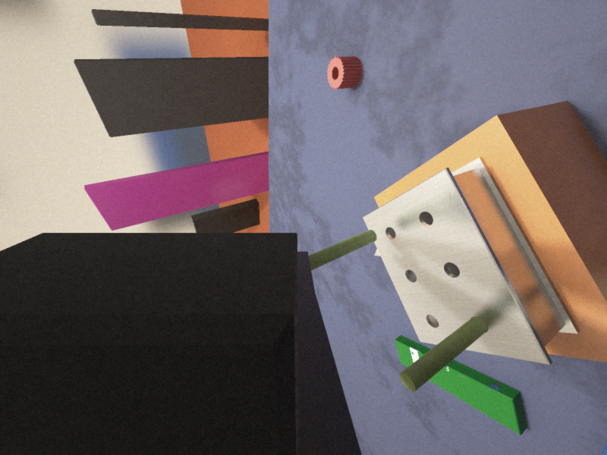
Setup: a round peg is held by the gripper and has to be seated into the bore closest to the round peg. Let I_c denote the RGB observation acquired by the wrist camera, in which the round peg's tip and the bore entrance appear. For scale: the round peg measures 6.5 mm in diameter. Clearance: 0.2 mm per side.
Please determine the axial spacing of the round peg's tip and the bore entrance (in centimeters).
1.07
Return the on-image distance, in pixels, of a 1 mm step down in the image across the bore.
1.9
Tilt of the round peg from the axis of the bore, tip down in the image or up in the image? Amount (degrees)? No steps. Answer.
1° up
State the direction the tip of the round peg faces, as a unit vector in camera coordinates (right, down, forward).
[0.83, -0.29, 0.47]
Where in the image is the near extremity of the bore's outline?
(394, 231)
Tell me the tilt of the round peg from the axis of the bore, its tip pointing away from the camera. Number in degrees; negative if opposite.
4
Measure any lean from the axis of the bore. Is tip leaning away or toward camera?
away
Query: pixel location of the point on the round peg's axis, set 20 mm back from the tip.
(342, 248)
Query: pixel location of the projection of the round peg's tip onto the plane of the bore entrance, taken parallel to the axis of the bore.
(386, 229)
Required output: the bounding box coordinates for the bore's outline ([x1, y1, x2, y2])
[385, 227, 395, 239]
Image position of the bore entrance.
(390, 233)
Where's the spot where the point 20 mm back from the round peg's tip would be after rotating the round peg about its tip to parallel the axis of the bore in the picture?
(340, 248)
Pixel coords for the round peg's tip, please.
(371, 235)
